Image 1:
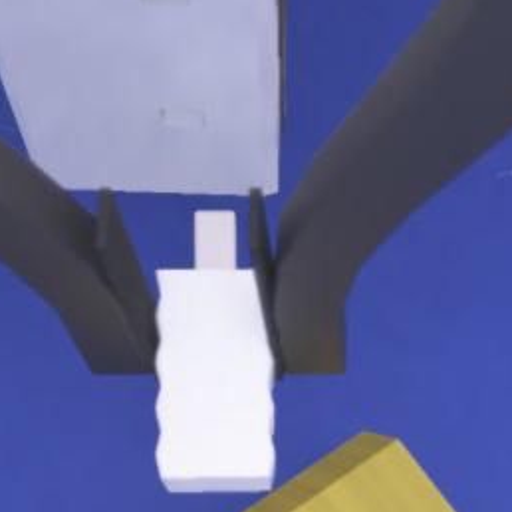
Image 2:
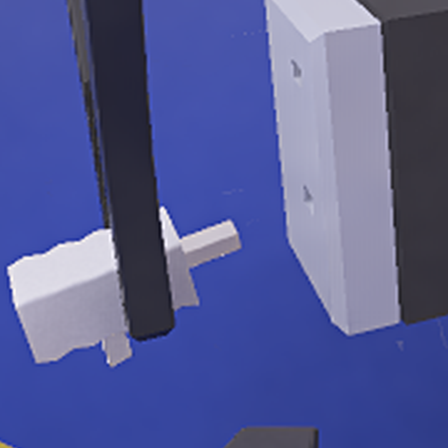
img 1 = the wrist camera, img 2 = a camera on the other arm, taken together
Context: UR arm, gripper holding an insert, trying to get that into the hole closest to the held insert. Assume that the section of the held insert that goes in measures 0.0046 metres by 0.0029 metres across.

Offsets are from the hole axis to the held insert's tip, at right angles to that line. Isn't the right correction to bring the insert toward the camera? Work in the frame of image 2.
No

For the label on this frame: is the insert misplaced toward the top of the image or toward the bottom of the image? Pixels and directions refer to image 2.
Bottom

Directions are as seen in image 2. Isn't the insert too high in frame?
No

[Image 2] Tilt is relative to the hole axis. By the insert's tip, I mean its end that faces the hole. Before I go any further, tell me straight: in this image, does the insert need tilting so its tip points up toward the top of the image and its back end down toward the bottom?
No

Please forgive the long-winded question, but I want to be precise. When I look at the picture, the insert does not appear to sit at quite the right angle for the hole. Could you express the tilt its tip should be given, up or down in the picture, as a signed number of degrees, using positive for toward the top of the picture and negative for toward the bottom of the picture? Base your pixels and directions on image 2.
-8°

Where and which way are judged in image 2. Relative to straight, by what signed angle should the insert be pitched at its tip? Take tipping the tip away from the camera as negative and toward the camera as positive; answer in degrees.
-2°
